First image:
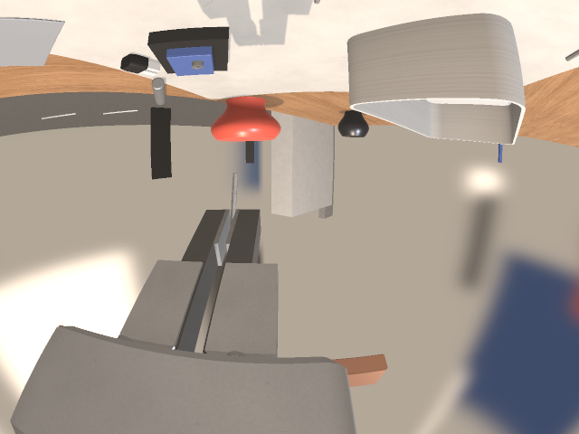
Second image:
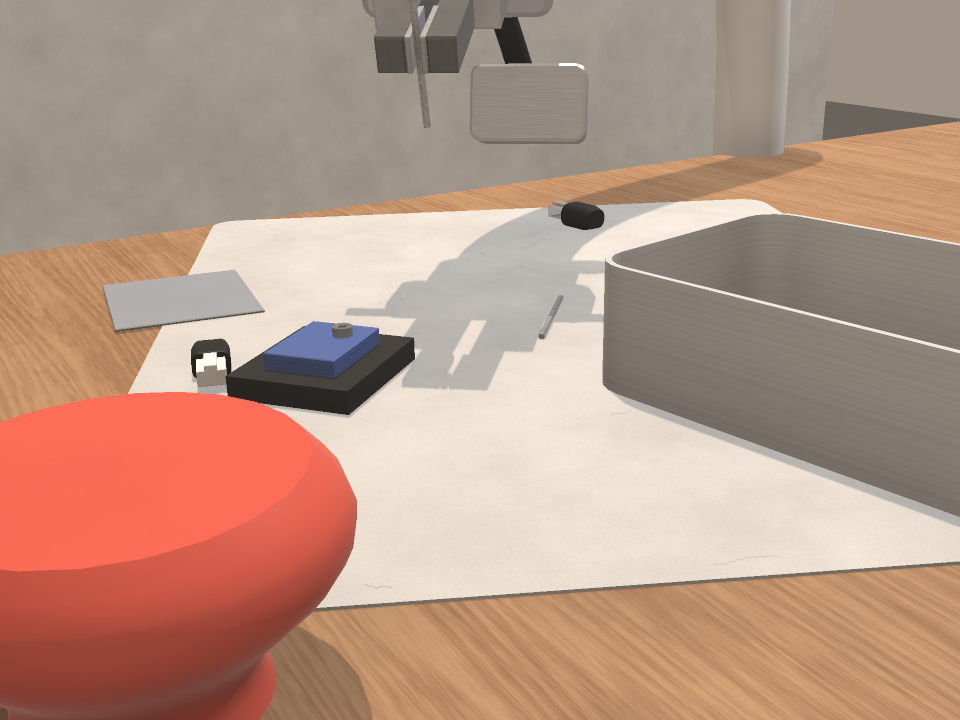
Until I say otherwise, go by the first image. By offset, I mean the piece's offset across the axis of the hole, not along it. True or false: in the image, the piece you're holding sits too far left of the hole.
False
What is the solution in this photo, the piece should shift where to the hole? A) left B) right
A
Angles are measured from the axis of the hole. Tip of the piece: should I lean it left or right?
Left.
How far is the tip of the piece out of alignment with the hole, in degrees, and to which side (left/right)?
5 degrees, right
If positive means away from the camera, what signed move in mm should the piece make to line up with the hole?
+34 mm
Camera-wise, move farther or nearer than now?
Farther
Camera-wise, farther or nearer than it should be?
Nearer
